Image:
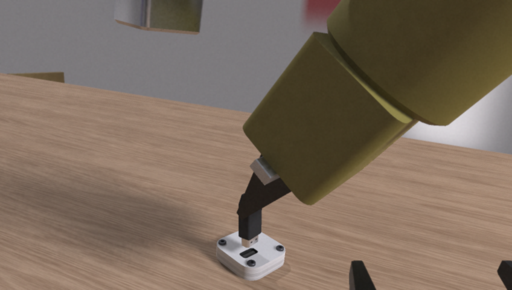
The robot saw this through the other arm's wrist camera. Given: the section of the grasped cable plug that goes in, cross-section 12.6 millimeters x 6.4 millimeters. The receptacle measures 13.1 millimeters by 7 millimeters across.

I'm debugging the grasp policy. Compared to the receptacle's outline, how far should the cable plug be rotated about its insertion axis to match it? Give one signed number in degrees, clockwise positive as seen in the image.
9.3°
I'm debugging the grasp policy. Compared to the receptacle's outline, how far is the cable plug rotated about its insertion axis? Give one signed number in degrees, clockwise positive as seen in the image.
-9.3°
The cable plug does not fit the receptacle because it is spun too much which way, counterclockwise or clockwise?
counterclockwise
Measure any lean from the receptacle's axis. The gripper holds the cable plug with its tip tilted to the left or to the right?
The tip is tilted to the right.
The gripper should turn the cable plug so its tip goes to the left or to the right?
So the tip goes to the left.
